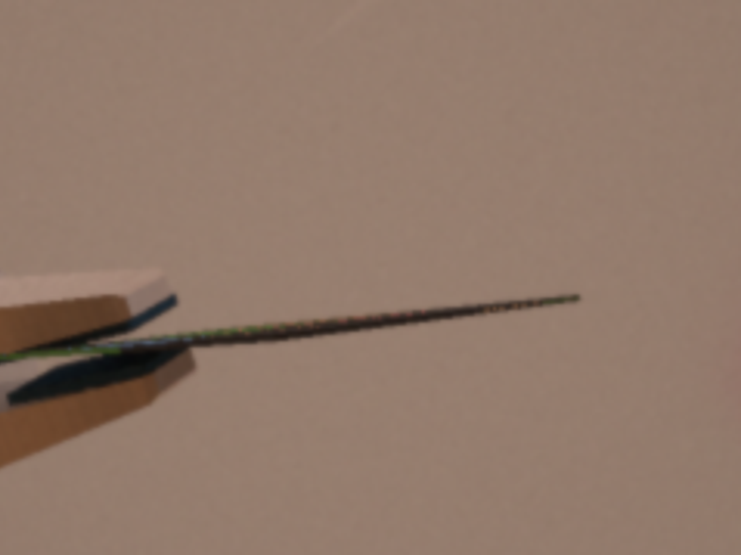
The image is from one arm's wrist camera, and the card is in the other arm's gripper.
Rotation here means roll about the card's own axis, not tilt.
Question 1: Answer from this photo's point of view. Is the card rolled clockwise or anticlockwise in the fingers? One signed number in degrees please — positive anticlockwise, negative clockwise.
-15.6
